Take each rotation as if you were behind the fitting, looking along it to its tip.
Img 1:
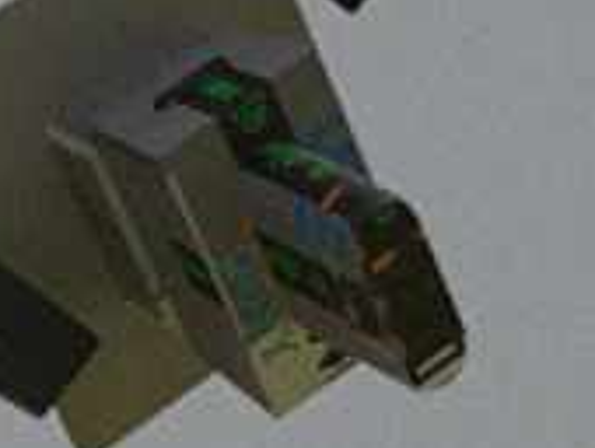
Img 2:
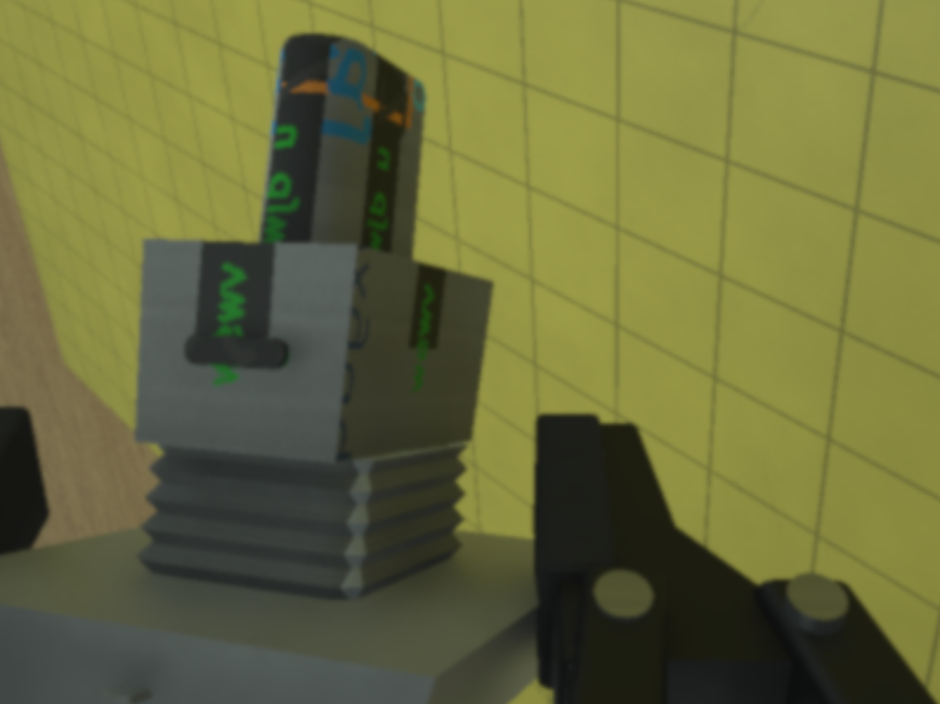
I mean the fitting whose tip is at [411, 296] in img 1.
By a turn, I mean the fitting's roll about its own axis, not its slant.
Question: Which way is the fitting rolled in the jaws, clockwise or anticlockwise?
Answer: Anticlockwise

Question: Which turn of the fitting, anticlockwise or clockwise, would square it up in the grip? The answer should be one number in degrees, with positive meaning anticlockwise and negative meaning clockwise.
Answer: -18
